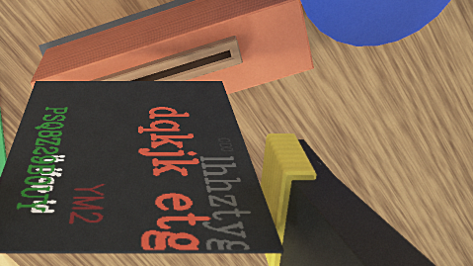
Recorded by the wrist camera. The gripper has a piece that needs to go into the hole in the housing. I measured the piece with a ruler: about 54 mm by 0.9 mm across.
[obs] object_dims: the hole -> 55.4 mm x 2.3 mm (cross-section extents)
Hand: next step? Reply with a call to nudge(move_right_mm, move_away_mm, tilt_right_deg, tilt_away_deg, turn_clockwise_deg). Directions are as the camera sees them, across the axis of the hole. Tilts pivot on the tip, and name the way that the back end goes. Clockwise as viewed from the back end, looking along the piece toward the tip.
nudge(4.8, 4.9, -2, 0, -19)
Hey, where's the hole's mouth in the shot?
(145, 80)
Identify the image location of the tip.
(128, 82)
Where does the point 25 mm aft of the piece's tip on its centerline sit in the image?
(128, 116)
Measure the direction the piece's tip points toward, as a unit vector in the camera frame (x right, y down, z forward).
[0.00, -0.50, 0.86]
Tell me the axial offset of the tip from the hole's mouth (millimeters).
16.1
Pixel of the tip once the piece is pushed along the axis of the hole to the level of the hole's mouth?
(130, 64)
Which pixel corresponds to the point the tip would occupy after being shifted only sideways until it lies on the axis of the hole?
(144, 99)
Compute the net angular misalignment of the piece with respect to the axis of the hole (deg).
2
